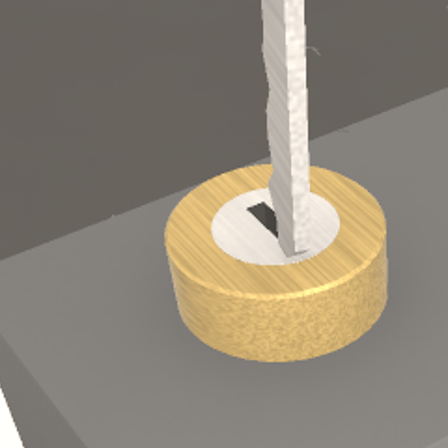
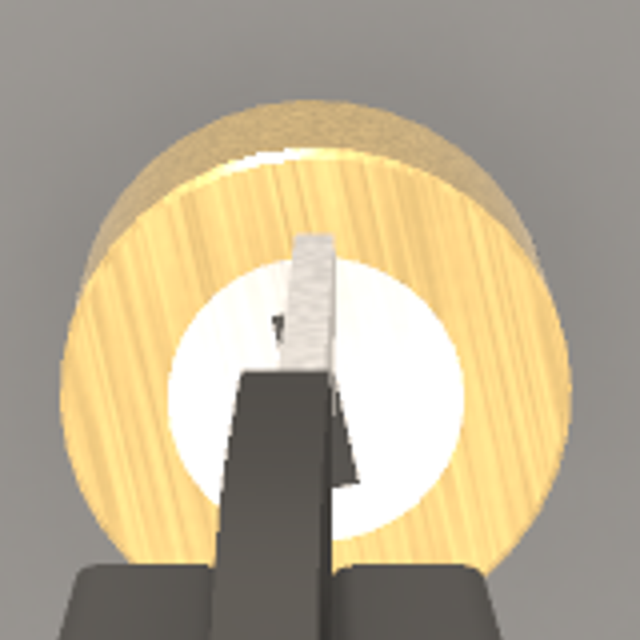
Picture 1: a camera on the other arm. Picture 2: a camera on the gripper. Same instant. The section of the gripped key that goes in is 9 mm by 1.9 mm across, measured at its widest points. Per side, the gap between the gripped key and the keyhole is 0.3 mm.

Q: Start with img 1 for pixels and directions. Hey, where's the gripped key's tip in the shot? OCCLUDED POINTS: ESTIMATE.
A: [290, 248]
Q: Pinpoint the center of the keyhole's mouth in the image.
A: [275, 225]
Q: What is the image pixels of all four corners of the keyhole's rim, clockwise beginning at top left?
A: [245, 208], [263, 201], [306, 241], [288, 249]
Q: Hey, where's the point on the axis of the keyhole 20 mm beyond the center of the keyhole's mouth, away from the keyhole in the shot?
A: [257, 64]
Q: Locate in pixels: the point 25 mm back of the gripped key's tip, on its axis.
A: [280, 40]
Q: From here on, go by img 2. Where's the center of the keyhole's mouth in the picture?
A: [315, 400]
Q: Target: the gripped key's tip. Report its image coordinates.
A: [316, 303]
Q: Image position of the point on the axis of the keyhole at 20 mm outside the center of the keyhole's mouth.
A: [323, 585]
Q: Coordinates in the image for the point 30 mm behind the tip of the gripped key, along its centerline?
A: [293, 568]
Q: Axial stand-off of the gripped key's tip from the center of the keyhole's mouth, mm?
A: 0.2 mm
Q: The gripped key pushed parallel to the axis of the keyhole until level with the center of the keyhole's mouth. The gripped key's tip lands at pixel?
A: [316, 301]
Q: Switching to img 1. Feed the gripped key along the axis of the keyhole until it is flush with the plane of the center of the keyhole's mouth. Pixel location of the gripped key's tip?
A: [290, 250]
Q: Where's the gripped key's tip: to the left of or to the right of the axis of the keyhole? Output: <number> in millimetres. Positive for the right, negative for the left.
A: 1.4
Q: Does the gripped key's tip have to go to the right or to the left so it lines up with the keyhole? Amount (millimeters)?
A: Left, 1.4 mm
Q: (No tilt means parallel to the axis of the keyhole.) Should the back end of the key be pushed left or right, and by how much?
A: Left, 2.7°
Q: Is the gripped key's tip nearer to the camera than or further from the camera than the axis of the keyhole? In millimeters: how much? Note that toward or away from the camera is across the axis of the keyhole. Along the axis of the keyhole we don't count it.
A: Nearer, 5.0 mm
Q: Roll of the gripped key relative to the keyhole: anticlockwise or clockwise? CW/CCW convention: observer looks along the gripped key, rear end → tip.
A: Clockwise
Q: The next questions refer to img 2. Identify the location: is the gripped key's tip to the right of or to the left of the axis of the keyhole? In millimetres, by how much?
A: Right, 0.2 mm
